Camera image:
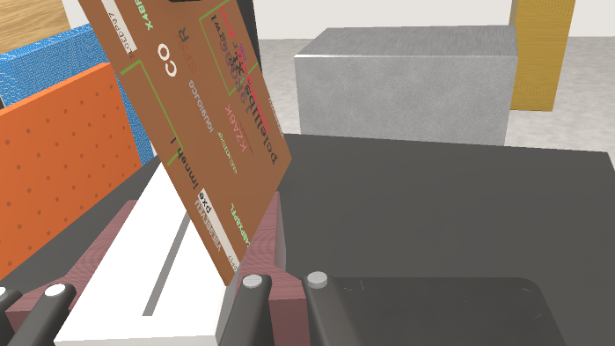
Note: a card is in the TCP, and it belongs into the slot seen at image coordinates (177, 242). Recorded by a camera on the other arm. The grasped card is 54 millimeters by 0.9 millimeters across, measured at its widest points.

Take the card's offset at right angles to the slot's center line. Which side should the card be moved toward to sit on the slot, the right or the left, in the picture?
left
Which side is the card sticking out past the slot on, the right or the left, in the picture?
right
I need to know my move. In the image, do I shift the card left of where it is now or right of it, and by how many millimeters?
Left of it, 23.4 mm
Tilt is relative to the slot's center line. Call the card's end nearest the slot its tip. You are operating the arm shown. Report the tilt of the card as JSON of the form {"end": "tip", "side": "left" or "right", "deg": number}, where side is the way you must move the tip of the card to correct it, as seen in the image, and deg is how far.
{"end": "tip", "side": "left", "deg": 12}
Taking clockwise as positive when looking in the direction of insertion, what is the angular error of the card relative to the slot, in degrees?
12°
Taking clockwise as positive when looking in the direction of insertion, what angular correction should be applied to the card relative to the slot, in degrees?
-12°
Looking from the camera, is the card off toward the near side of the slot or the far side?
Near side
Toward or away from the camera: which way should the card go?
Away from the camera
